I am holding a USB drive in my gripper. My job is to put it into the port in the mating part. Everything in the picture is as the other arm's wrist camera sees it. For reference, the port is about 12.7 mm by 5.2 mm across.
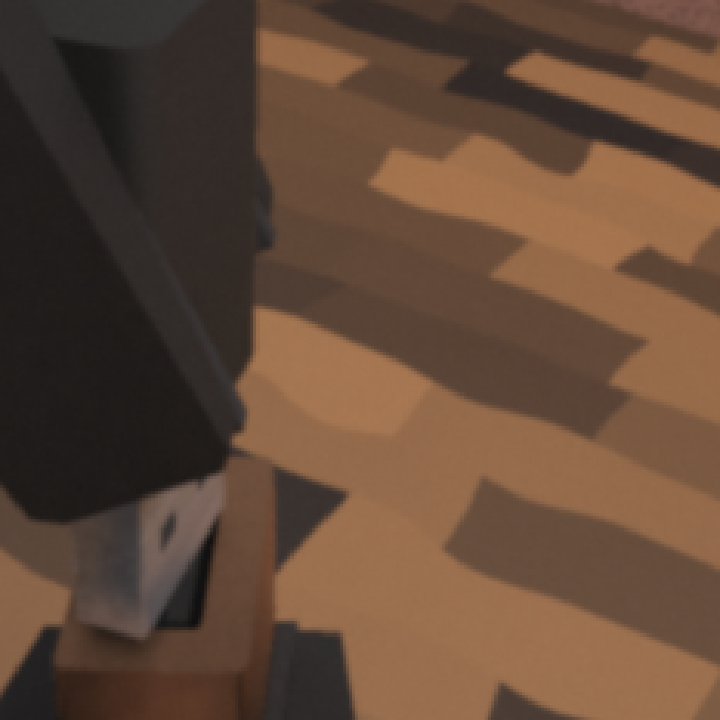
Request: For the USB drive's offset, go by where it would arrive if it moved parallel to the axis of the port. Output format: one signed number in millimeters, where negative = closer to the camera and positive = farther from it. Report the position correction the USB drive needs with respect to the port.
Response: 1.2
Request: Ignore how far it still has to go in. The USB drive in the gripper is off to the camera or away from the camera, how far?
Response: To the camera, 1.2 mm.
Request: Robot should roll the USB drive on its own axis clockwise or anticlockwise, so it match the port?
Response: anticlockwise
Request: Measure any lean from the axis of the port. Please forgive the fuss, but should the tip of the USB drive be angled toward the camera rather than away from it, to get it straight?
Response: Yes
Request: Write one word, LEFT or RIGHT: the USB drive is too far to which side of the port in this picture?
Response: LEFT
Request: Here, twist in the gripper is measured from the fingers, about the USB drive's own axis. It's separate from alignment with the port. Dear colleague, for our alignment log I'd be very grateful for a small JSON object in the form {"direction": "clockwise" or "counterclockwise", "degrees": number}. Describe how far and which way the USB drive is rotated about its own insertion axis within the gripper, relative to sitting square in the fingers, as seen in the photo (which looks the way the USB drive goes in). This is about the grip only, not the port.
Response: {"direction": "clockwise", "degrees": 17}
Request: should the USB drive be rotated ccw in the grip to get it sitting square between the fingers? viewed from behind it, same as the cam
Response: yes
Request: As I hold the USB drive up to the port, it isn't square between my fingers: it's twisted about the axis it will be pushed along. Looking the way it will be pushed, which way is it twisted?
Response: Clockwise
